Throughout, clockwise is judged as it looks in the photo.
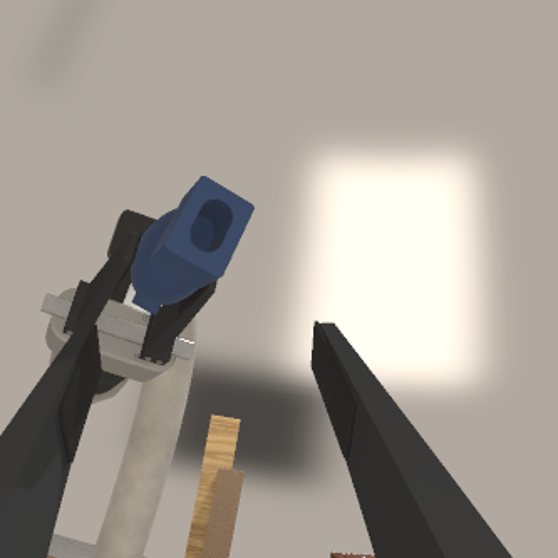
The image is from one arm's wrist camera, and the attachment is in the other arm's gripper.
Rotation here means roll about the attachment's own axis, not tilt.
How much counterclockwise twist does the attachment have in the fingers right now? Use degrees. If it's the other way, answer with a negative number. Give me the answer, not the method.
-10
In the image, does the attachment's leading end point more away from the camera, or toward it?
Toward
